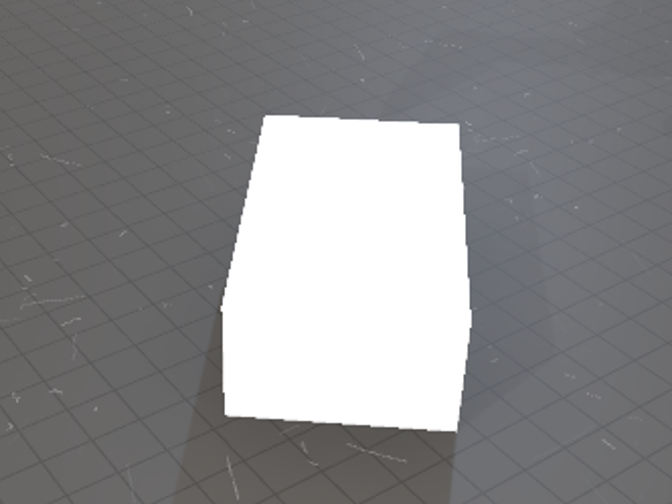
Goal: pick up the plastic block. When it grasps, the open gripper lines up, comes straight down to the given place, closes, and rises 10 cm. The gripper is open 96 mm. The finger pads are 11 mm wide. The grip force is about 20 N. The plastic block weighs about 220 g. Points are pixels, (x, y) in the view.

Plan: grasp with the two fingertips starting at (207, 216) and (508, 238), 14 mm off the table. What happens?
It's held firmly, and lifts cleanly.
